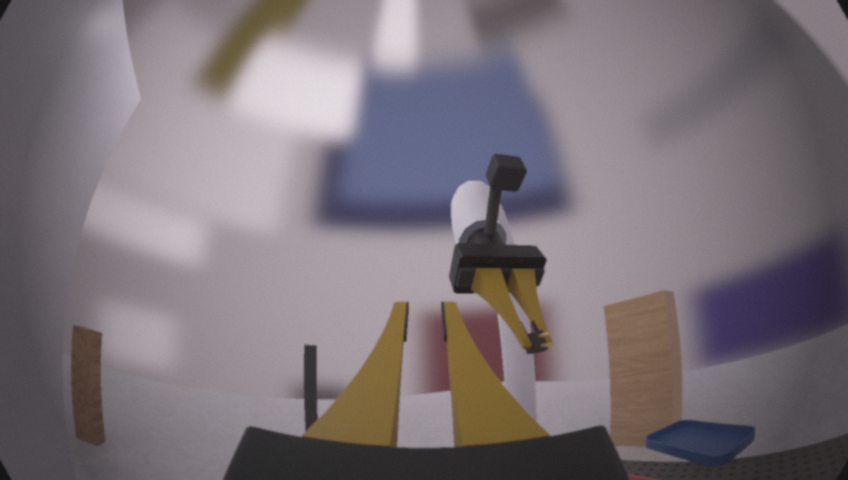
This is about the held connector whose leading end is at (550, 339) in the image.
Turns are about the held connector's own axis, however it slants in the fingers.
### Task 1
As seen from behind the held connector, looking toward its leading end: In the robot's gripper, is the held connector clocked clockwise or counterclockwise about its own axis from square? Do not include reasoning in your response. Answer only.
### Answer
clockwise
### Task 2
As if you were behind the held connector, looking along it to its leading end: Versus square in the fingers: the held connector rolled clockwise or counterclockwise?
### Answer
clockwise
